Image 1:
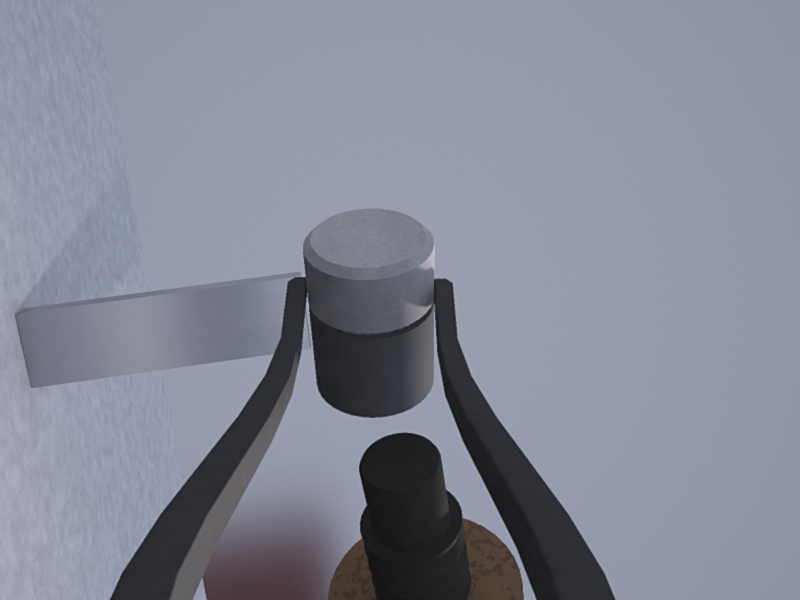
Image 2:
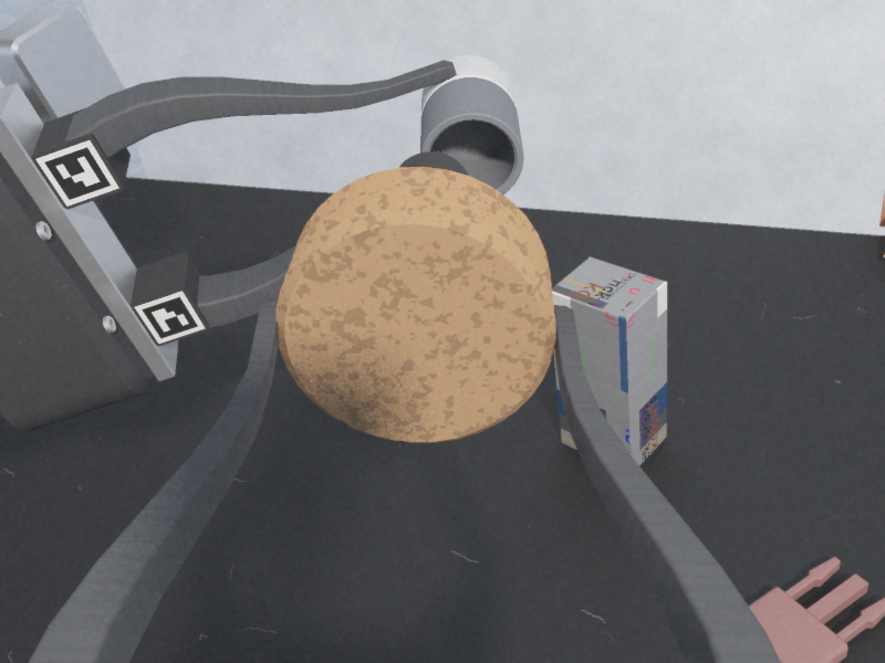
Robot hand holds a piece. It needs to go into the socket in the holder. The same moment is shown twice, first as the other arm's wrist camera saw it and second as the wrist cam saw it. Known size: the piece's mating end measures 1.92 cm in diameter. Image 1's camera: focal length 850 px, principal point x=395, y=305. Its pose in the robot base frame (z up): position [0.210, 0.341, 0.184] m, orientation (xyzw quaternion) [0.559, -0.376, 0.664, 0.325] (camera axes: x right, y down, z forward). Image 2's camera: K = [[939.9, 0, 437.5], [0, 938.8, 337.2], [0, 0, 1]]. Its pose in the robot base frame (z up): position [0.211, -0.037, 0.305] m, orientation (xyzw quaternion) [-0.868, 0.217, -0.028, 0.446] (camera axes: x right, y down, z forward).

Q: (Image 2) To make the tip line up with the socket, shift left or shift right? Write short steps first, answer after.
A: Tip at x=431, y=187, socket at x=471, y=161
Gap along the axis ≈ 16.9 mm
Pushed straight in, it lands at x=432, y=153
Its miss has a component of 39.6 px left
Scale that way ≈ 3.91 px/mm
Offset = 39.6 / 3.91 = 10.1 mm
=> right
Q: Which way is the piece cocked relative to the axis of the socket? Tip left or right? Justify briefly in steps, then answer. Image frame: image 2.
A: Tip at x=431, y=187
50 mm back along its center line: x=419, y=293
If it were straight, that would be at x=430, y=315
The difference has a component of 9.9 px left
At about 5.04 px/mm, that's 9.9 / 5.04 = 2.0 mm
Its rear end leans asin(2.0 / 50) = 2° that way, so its tip points right
=> right
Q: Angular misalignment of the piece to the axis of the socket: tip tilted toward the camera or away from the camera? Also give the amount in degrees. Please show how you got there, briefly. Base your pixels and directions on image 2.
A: If it were straight, the piece would be seen about 30° from end-on
It's seen about 24° from end-on
Its rear end leans 30 - 24 = 6° toward the camera, so its tip points away from the camera
=> away, 6 degrees
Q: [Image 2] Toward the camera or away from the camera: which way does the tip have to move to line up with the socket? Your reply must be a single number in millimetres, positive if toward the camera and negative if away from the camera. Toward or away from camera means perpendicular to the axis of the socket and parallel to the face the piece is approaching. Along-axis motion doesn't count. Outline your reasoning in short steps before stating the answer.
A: Image 2: tip at x=431, y=187, socket at x=471, y=161
Image 1: tip at x=399, y=460, socket at x=375, y=378
Let g be the gap along the axis, d the offset away from image 2's camera, and s the offset to the right in image 2
s ≈ -10.1 mm
In image 2 it looks 5.6 mm out along the axis: 0.48 g + 0.88 d + 0.04 s = 5.6
In image 1 it looks 19.0 mm out along the axis: 0.76 g + 0.14 d - 0.63 s = 19.0
Solving: g = 17.1 mm, d = -2.5 mm
=> -2.5
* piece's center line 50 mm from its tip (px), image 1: x=425, y=595
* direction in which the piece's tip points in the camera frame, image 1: [-0.14, -0.81, -0.57]
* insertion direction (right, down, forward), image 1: [-0.03, -0.81, -0.58]
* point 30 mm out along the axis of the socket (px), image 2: x=475, y=224
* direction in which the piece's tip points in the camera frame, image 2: [0.04, -0.55, 0.84]
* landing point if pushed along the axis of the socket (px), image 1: x=397, y=405
